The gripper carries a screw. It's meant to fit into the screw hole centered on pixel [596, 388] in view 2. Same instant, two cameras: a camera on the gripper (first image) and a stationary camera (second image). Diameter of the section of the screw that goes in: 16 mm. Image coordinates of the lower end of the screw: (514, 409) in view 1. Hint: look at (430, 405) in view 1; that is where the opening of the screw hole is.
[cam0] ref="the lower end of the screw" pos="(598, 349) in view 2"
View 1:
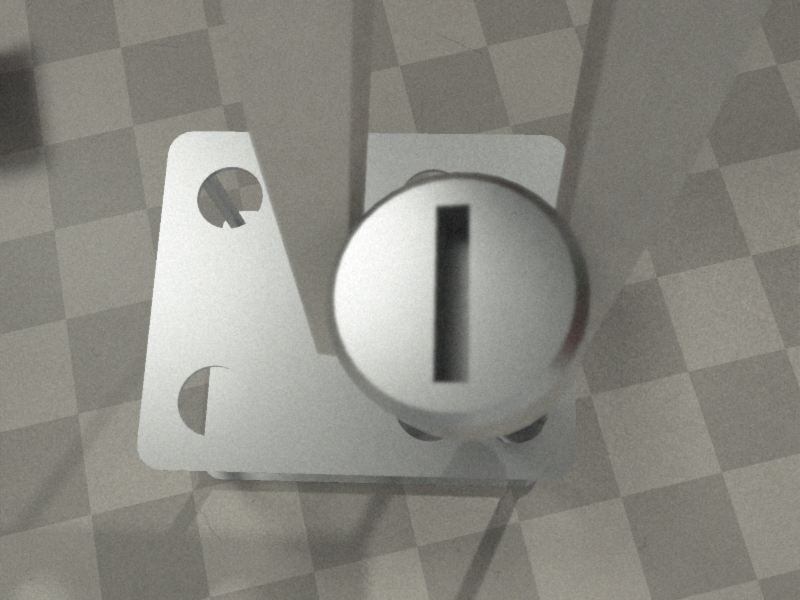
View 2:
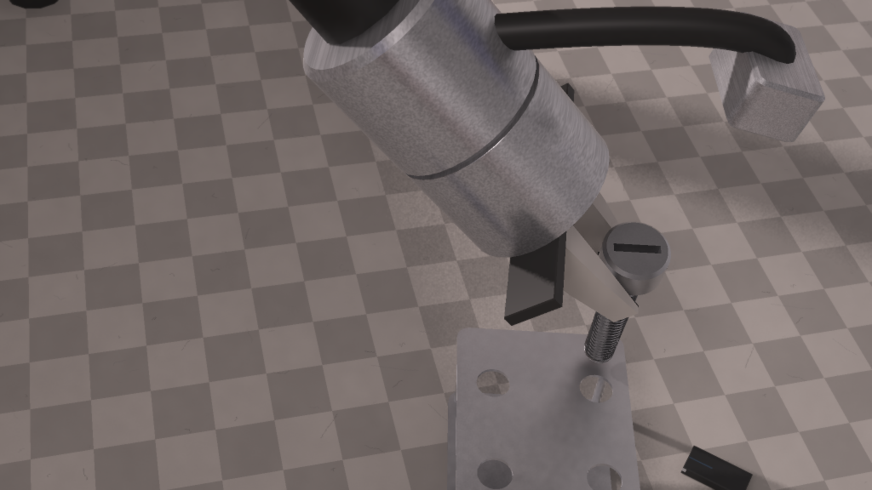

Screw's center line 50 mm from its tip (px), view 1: (492, 369)
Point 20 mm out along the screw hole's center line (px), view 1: (430, 393)
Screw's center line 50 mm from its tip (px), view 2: (617, 301)
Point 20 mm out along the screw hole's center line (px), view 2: (603, 365)
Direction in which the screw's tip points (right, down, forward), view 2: [-0.06, 0.53, 0.85]
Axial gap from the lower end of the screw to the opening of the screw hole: 0.73 cm
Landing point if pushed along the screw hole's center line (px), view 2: (596, 358)
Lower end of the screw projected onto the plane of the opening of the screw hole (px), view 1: (510, 413)
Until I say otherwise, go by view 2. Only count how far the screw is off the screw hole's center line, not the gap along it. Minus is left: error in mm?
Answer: -4.4 mm
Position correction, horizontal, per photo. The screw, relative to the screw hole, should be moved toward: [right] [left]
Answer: Right
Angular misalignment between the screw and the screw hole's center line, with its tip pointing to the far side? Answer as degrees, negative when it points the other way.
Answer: +10.0
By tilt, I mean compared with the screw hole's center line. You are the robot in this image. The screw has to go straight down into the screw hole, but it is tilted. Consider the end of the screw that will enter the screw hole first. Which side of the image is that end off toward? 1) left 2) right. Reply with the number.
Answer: 1
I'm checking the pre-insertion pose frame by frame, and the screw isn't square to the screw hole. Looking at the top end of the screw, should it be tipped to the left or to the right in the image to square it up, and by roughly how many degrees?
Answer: To the left, about 2.4°
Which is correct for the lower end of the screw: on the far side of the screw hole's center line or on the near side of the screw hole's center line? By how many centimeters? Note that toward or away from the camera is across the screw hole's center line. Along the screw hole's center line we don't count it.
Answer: Far side, 1.86 cm
